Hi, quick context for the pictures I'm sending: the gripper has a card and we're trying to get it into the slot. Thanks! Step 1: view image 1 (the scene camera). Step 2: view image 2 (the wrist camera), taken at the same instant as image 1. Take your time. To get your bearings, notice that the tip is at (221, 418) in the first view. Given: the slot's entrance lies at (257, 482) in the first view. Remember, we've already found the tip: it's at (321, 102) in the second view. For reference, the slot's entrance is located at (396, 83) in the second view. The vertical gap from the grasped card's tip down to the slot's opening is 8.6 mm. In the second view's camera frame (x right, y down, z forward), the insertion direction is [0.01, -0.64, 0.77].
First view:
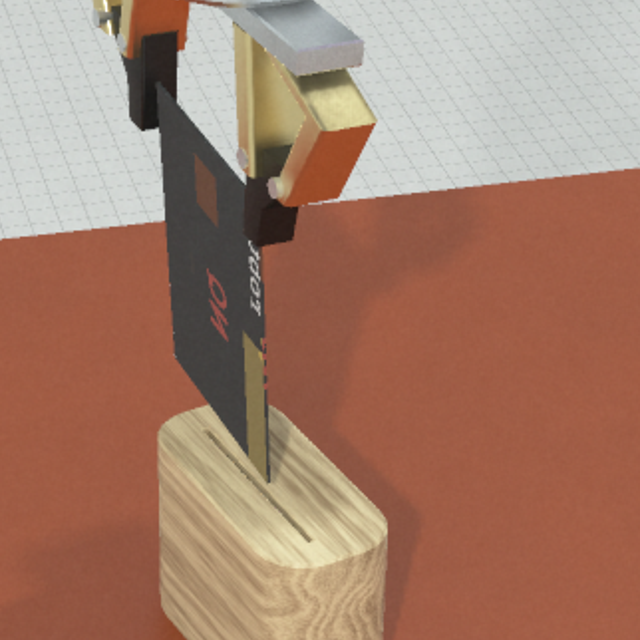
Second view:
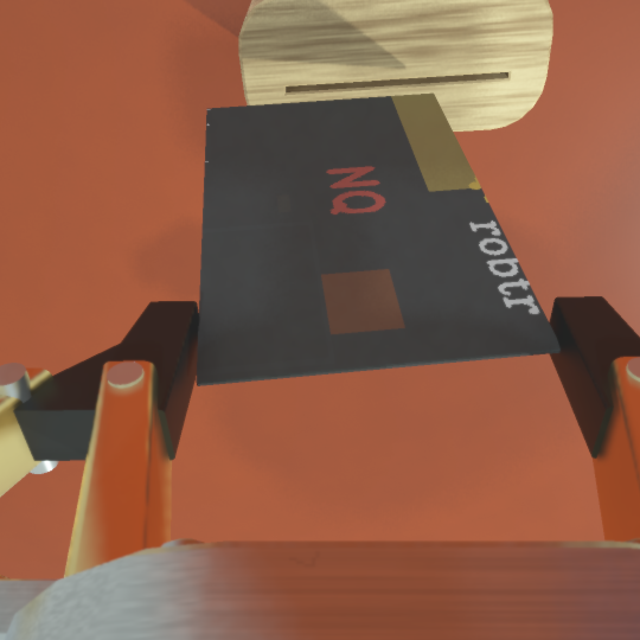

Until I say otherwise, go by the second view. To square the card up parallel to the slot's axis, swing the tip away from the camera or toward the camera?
Away
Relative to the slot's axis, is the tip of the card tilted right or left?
Left
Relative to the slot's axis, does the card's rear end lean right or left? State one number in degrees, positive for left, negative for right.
-6
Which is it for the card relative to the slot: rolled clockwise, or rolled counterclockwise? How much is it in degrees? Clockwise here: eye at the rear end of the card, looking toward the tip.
Clockwise, 2°
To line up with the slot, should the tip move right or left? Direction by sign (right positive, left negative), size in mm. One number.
18.3
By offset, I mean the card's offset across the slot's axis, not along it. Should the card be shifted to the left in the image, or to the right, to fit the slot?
It should be shifted to the right.
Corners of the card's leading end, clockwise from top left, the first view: (176, 360), (179, 359), (267, 479), (264, 481)
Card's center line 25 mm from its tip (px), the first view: (217, 343)
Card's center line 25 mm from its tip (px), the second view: (333, 155)
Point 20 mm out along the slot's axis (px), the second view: (402, 113)
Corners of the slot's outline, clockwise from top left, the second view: (288, 86), (505, 72), (504, 79), (289, 92)
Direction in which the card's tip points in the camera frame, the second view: [-0.10, -0.71, 0.70]
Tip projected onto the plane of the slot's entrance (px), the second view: (321, 89)
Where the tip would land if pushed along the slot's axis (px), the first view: (221, 446)
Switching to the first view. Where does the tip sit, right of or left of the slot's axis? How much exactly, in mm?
Left, 9.1 mm
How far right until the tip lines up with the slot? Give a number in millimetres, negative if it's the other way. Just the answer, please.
9.1
